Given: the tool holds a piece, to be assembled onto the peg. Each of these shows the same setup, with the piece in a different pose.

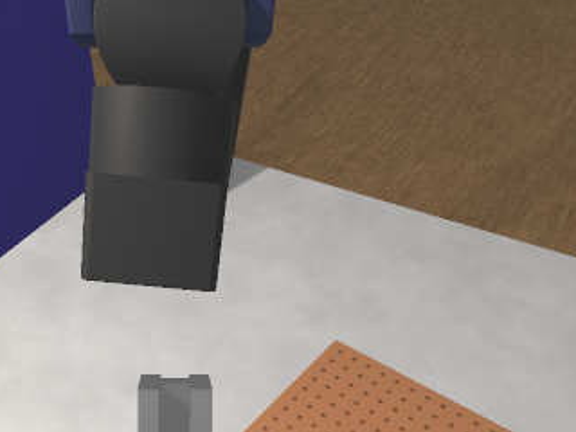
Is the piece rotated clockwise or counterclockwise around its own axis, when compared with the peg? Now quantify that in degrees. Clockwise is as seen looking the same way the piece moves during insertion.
0°
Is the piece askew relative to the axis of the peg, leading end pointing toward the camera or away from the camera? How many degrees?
Away, 6°
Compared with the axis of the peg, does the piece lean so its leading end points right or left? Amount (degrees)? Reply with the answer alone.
Left, 5°
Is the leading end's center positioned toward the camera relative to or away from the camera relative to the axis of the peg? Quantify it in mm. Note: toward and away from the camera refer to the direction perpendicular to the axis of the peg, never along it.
Toward, 8 mm

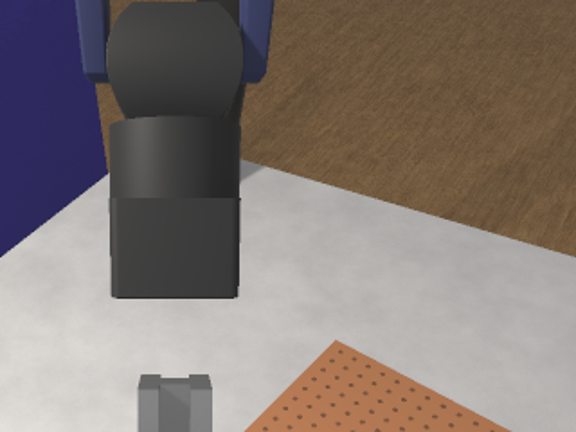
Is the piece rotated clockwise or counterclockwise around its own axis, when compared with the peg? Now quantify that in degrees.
0°
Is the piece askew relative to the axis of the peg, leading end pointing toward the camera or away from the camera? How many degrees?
0°
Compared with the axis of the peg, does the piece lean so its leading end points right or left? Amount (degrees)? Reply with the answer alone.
0°
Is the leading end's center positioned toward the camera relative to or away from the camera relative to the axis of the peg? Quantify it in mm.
0 mm

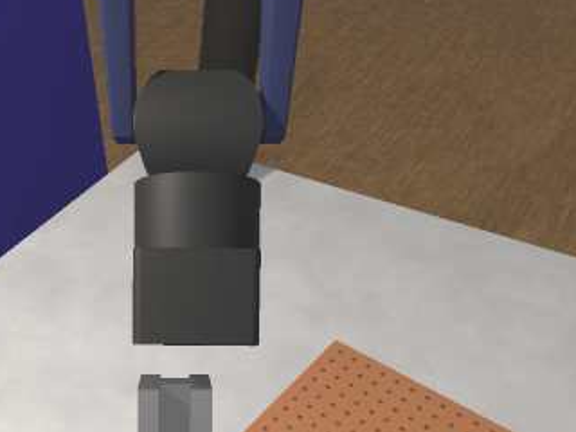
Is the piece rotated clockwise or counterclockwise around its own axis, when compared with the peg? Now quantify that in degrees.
Clockwise, 2°
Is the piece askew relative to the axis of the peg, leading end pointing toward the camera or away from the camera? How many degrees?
Toward, 7°
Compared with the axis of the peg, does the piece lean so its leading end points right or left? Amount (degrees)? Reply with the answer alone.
0°
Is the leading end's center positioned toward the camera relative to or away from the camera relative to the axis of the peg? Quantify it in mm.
Toward, 1 mm

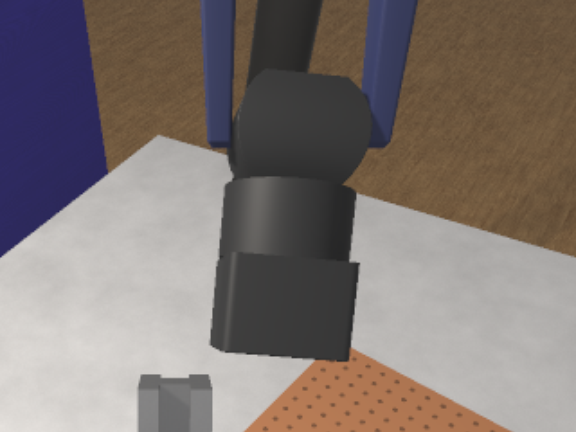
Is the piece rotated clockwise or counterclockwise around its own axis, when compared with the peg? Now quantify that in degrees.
Counterclockwise, 2°
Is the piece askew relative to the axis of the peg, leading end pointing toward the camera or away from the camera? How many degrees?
Toward, 7°
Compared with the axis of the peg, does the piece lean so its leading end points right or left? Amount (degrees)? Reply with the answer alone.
Left, 4°
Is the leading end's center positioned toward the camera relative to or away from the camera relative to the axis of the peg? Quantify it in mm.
Toward, 4 mm

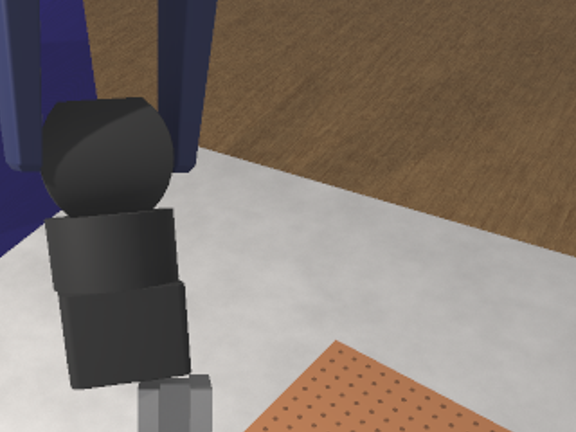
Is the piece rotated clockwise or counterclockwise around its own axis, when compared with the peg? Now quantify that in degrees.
Counterclockwise, 11°
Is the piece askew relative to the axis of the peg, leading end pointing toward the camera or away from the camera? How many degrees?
Away, 4°
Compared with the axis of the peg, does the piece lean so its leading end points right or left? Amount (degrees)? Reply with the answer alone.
Right, 5°
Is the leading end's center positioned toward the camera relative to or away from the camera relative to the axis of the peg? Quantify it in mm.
Away, 3 mm
